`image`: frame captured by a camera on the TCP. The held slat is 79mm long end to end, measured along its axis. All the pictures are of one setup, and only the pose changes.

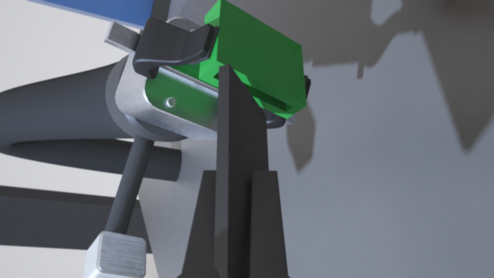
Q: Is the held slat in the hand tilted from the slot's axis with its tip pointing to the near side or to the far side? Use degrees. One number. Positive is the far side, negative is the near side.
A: -2.2
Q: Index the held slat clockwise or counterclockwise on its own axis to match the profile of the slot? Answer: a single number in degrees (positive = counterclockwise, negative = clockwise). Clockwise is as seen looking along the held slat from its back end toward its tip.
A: +30.3
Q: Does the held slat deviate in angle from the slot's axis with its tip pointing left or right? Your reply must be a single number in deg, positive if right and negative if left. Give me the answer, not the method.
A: -1.6
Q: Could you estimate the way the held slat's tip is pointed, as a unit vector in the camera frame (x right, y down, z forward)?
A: [-0.01, -0.87, 0.50]

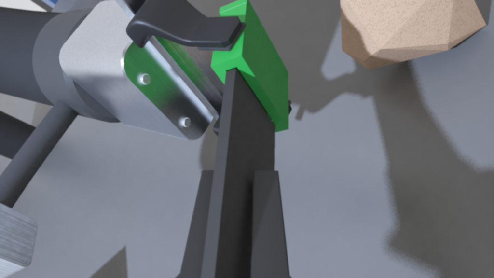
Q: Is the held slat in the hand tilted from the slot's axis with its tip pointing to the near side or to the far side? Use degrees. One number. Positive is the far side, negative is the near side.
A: 0.0
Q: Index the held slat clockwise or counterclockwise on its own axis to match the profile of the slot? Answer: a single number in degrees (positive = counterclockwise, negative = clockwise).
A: 0.0
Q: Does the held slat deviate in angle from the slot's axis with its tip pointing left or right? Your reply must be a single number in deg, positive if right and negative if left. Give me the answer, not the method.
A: 0.0
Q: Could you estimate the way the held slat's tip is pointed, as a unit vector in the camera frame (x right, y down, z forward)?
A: [0.06, -0.80, 0.59]

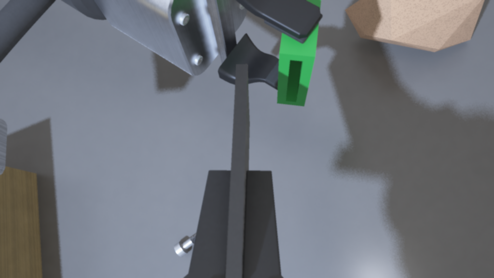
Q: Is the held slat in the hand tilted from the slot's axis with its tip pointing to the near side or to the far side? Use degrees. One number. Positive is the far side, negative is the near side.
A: +15.2
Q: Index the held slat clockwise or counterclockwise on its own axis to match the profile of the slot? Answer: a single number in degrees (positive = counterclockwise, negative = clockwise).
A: +0.3
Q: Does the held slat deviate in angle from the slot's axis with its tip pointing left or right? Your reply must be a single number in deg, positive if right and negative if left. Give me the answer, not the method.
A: -6.7
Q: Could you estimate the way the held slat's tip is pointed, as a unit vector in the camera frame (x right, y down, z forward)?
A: [0.03, -0.84, 0.54]

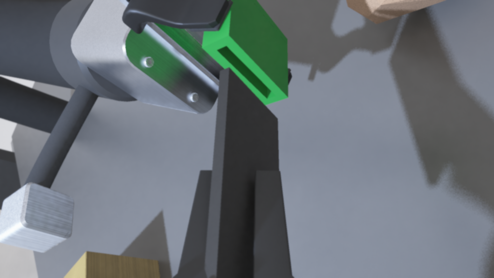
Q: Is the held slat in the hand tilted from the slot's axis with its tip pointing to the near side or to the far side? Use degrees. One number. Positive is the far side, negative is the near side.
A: +3.2
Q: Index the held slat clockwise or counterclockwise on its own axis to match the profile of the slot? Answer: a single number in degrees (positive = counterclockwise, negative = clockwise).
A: +1.6
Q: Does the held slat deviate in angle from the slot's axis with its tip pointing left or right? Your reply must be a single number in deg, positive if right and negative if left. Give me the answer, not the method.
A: -0.9
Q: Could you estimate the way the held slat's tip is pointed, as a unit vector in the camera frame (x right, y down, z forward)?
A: [0.03, -0.84, 0.54]

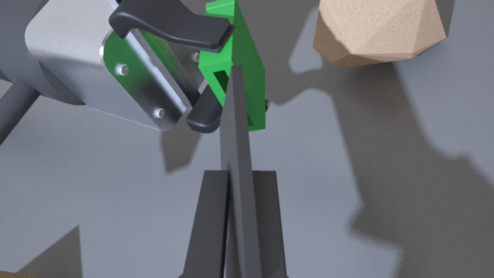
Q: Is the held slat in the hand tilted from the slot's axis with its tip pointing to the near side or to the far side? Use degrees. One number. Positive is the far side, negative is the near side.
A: +2.1
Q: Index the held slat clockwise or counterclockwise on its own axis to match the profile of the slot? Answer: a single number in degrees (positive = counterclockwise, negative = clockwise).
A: +27.7
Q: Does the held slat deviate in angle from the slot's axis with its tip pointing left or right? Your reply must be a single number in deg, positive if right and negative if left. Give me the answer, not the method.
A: -5.3
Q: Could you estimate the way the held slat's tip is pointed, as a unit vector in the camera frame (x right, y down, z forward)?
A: [-0.07, -0.82, 0.57]

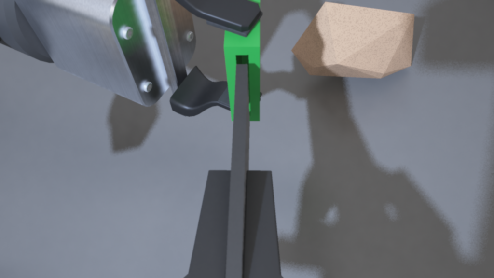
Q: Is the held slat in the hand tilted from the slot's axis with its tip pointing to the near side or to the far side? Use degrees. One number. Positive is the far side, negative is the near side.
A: 0.0
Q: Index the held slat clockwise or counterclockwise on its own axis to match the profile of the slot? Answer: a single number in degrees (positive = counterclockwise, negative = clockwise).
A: 0.0
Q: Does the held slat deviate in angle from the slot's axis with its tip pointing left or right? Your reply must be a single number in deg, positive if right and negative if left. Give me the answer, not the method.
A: 0.0
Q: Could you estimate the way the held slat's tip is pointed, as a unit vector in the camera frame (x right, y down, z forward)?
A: [0.03, -0.84, 0.54]

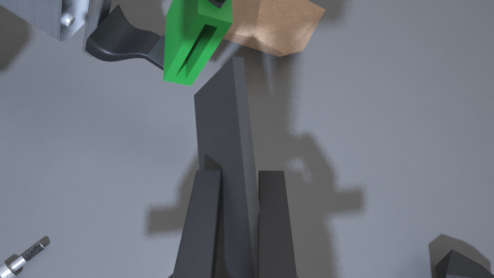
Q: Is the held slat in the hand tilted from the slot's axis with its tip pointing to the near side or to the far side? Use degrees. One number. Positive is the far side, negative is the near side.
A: -9.2
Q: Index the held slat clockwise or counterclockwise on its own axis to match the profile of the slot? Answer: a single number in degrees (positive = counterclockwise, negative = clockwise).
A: +0.8
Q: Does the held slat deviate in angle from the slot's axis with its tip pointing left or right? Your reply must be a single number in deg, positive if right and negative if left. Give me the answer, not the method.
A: -4.5
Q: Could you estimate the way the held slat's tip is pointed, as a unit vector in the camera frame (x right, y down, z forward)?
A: [-0.10, -0.97, 0.23]
